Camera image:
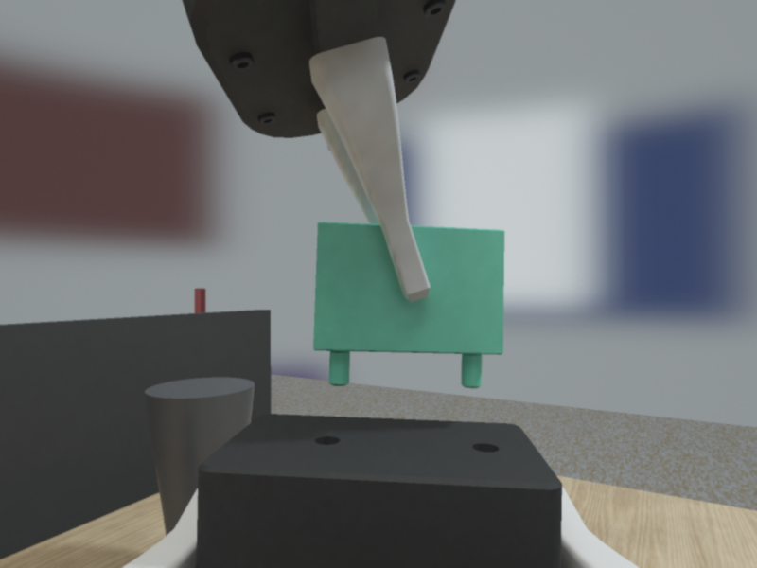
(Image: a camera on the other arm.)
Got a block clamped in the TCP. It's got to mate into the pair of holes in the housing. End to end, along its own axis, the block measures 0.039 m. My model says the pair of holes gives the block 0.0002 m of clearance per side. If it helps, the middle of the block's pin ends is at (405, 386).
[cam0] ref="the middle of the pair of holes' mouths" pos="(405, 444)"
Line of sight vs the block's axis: 82 degrees
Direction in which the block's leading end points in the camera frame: [-0.03, 1.00, -0.06]
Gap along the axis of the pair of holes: 8 mm
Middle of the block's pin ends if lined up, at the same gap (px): (406, 404)
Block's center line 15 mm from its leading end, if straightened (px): (407, 325)
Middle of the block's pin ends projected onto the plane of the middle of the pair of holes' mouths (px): (405, 419)

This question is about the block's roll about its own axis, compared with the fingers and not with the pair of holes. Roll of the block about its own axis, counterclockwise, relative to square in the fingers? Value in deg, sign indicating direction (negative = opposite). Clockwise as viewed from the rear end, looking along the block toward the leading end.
0

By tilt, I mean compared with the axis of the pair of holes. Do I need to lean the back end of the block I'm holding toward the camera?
Yes.

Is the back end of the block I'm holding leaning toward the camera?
No.

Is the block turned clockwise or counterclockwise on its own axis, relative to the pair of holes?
Counterclockwise

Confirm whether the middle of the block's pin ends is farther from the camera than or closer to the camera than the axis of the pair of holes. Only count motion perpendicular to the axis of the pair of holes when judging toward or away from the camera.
Farther

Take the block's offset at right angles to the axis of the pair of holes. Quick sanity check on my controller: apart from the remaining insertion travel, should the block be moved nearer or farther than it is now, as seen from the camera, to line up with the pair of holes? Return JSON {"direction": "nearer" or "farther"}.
{"direction": "nearer"}

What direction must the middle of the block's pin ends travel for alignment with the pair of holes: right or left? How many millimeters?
0 mm

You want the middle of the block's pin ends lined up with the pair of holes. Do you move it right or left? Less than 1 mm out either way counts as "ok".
ok
